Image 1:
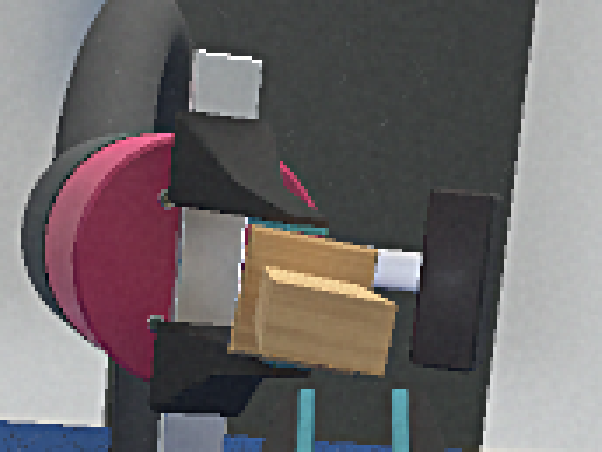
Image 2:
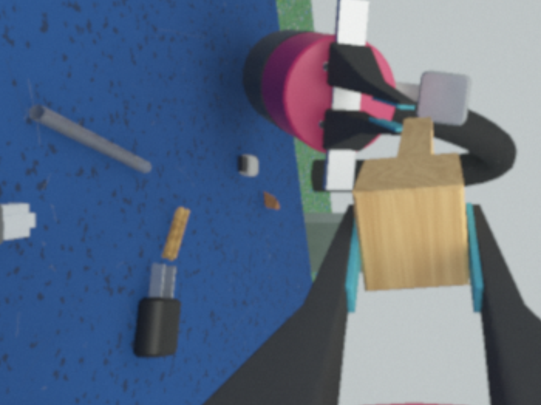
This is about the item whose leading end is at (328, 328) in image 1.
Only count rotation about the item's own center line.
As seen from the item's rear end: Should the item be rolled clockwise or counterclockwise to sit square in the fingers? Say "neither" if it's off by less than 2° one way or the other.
Clockwise
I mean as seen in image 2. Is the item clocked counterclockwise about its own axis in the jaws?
Yes
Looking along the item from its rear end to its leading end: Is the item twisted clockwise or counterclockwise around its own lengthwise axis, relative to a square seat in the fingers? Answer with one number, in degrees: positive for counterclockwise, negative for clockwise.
5
